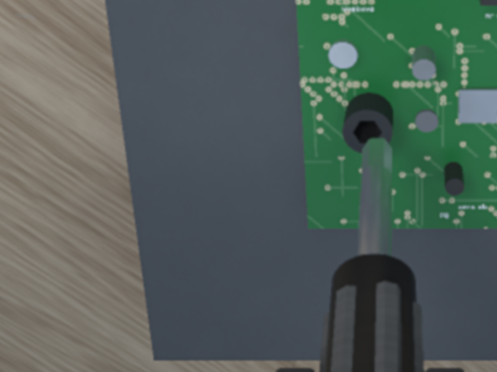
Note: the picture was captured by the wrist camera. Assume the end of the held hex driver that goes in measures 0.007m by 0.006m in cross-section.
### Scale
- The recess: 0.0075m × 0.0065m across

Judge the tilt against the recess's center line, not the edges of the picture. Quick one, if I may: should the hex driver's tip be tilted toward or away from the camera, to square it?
Away
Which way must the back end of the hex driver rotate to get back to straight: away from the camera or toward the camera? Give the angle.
Toward the camera, 9°
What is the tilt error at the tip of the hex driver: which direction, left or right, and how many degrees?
Left, 3°
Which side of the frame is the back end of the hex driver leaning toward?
Right
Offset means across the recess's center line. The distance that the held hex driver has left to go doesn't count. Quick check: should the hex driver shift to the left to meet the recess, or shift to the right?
It should shift to the left.
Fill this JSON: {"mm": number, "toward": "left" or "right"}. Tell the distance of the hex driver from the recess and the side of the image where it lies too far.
{"mm": 3, "toward": "right"}
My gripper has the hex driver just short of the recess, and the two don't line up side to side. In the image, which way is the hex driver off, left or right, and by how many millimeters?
Right, 3 mm
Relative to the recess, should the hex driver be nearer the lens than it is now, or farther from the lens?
Farther
